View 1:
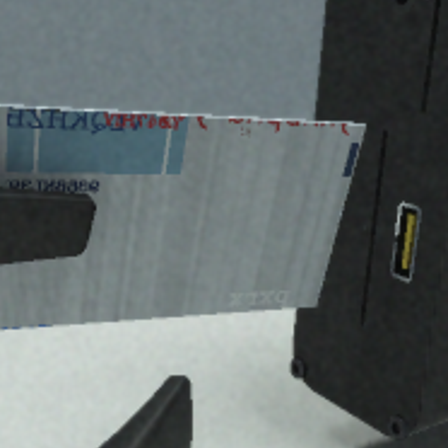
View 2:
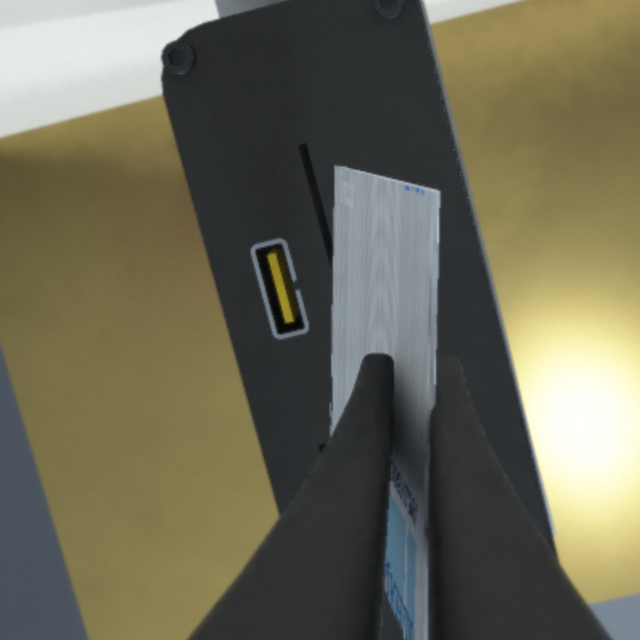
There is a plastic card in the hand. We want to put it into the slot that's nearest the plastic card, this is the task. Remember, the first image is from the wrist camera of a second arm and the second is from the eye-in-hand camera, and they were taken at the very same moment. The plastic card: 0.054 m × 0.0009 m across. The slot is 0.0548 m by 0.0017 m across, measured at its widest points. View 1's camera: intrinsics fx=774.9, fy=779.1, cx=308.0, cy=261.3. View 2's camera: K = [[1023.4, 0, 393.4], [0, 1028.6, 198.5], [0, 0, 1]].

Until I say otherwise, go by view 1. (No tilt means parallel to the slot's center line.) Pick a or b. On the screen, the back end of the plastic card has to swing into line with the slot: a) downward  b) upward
a

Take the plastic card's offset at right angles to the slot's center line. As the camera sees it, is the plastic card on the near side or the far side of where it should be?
the near side

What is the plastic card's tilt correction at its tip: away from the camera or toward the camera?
The tip needs 12° away from the camera.

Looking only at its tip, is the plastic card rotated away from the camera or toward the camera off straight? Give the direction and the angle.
Toward the camera, 12°

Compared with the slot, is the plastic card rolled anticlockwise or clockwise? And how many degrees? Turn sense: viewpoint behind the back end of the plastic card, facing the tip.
16° clockwise

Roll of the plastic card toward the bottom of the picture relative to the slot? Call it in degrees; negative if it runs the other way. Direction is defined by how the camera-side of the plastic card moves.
+16

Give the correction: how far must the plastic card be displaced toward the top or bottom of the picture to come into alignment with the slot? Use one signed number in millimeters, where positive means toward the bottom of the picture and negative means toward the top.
+3.7 mm

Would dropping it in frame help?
Yes
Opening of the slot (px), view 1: (373,231)
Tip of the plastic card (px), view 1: (339,221)
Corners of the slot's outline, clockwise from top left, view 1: (383,131), (387,132), (364,324), (359,322)
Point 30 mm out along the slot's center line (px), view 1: (287,241)
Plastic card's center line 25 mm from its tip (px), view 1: (251,222)
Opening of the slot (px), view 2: (336,275)
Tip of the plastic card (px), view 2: (334,307)
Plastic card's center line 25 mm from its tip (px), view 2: (352,332)
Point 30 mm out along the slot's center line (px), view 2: (319,307)
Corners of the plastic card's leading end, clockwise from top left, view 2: (334,173), (339,173), (334,440), (330,440)
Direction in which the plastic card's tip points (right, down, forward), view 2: [-0.18, -0.06, 0.98]
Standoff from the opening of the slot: 13.3 mm
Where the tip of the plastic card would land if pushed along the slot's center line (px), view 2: (341,293)
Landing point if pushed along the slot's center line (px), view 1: (375,217)

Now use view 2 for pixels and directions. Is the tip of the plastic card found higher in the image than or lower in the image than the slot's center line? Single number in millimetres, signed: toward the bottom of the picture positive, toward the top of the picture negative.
+3.8
